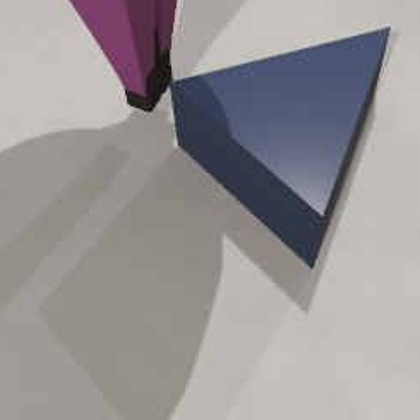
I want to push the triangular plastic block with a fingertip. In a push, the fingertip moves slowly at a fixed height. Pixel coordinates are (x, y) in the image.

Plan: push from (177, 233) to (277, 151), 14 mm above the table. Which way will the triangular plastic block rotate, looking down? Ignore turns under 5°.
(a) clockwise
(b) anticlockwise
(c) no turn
c
